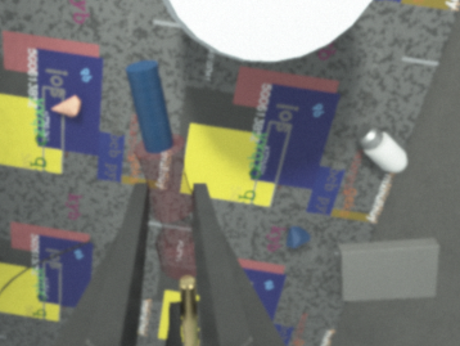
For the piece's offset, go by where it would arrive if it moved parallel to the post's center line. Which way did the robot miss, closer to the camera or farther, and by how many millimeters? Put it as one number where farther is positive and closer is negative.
-5 mm
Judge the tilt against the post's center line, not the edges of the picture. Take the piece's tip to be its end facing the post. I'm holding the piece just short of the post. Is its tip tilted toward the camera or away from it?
Toward the camera.
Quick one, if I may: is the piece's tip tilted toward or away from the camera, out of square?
Toward
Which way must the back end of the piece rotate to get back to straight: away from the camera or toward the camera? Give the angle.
Toward the camera, 3°
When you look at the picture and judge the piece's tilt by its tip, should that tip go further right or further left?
The tip should go further left.
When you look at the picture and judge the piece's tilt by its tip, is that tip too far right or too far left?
The tip is too far right.
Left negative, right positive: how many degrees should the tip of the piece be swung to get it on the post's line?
-7°
